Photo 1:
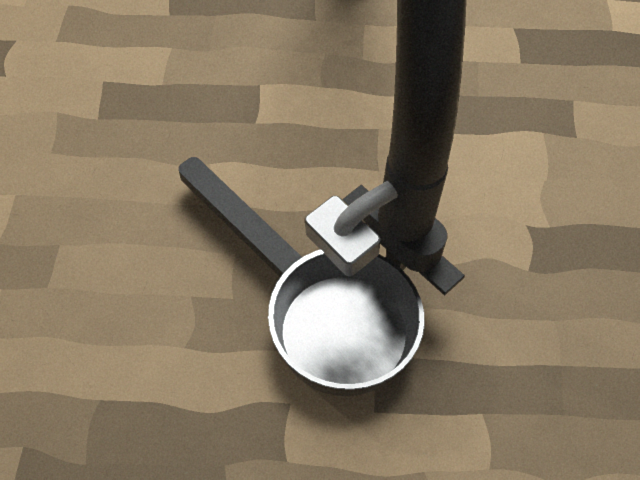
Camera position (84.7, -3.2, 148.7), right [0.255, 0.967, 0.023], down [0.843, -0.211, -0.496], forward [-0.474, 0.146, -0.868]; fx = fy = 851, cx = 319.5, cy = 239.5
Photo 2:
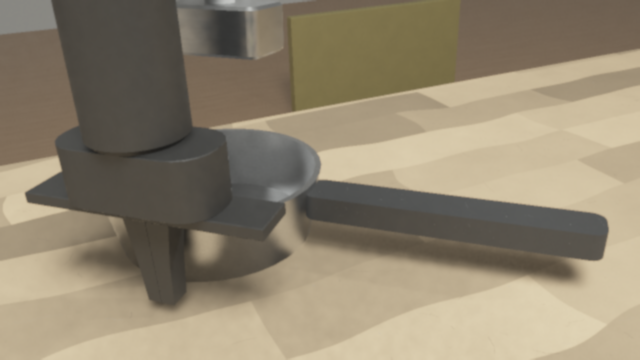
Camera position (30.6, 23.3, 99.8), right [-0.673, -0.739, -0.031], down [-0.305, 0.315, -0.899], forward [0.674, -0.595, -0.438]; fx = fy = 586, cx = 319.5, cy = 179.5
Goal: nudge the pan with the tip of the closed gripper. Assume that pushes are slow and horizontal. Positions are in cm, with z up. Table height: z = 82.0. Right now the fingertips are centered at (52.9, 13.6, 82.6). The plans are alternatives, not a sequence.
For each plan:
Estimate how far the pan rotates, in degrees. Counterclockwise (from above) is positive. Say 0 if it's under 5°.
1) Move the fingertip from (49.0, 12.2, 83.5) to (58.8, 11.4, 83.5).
-46
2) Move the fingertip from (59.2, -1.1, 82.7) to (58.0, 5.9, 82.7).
20
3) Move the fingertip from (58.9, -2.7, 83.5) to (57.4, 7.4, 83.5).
23
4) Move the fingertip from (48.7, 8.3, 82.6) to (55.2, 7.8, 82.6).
-10
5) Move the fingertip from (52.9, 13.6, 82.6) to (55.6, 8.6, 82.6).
0
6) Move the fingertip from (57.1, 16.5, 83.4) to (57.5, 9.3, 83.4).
-6
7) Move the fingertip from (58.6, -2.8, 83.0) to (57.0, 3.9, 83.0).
0
